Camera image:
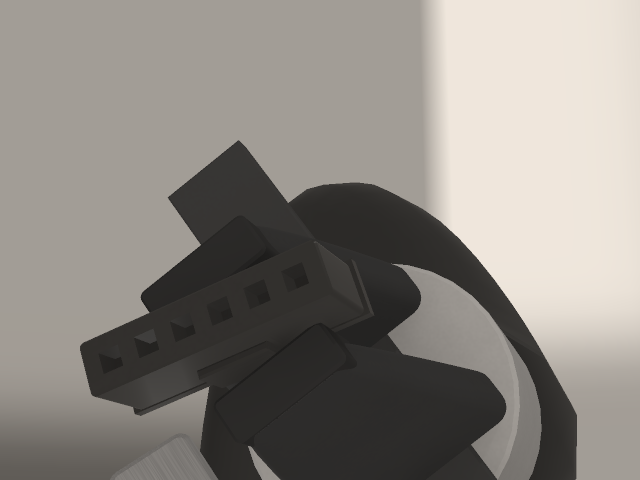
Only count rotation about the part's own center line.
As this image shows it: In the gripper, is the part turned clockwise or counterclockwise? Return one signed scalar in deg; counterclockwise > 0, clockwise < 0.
-16
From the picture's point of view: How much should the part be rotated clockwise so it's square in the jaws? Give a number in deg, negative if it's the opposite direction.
-16
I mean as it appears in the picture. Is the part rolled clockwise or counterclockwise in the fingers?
Clockwise
